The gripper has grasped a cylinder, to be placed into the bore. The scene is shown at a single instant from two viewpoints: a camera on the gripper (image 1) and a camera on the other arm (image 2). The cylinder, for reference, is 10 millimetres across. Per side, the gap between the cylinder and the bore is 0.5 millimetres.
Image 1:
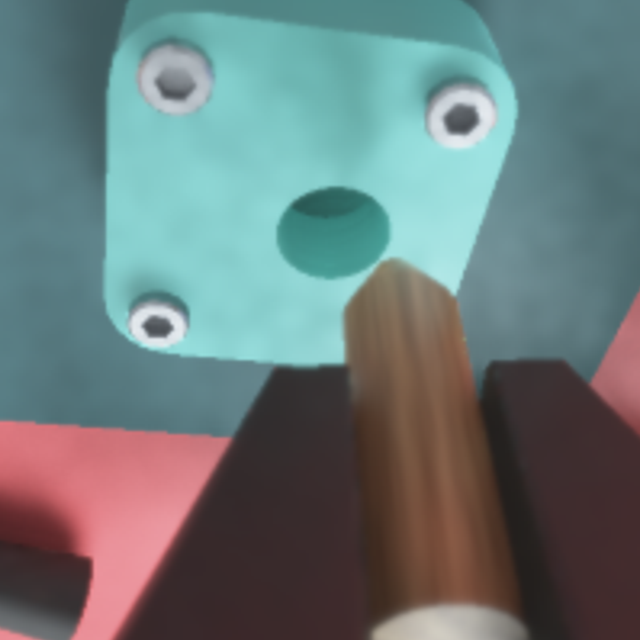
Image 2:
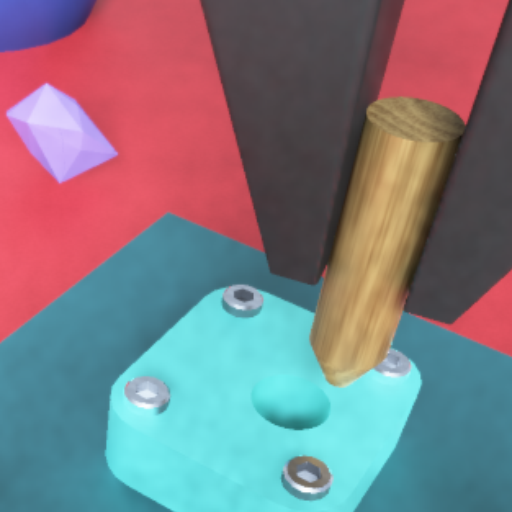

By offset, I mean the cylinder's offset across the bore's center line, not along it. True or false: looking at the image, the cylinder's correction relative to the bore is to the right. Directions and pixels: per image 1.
False

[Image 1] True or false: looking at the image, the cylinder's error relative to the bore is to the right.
True

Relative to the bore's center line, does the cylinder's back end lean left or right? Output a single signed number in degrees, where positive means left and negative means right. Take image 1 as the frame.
1.4
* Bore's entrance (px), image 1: [333, 234]
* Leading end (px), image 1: [394, 272]
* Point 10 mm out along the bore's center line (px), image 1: [340, 304]
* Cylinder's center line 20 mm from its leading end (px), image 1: [418, 447]
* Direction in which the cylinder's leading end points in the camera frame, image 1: [-0.01, -0.67, 0.74]
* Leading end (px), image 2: [338, 378]
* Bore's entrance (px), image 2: [290, 401]
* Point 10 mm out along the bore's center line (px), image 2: [307, 345]
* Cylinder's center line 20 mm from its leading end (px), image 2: [377, 248]
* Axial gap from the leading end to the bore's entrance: 6.3 mm
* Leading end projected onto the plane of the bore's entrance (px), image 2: [326, 412]
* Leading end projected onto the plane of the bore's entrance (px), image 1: [386, 230]
